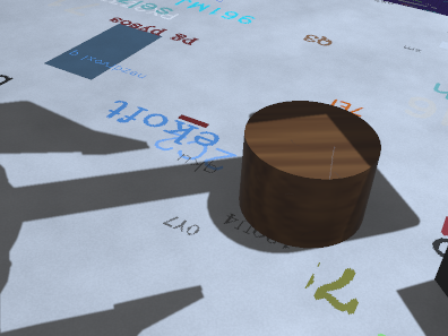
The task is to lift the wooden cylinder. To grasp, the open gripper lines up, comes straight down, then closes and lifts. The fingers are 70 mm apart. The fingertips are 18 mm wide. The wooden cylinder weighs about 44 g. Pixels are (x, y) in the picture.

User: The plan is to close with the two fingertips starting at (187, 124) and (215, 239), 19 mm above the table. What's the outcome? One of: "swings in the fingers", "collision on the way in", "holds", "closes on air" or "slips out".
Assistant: closes on air
